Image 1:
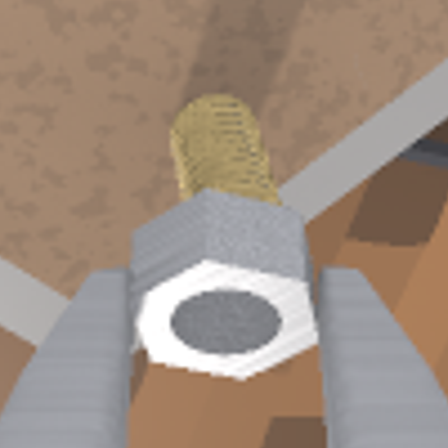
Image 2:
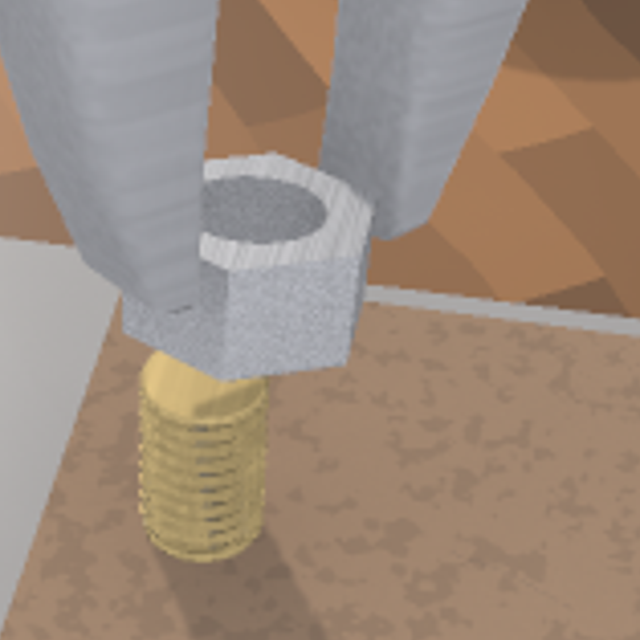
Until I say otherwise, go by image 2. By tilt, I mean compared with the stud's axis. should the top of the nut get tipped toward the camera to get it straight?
yes
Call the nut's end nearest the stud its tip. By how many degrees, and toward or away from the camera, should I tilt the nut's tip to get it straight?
11 degrees, away from the camera.
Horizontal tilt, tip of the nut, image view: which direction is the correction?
Right
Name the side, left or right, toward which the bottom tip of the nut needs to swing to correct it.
right
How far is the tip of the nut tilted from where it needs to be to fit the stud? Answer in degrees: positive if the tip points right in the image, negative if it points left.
-3°
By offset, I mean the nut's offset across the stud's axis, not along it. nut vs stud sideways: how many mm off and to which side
3 mm, right
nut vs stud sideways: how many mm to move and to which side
3 mm, left
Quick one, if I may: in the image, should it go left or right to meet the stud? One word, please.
left
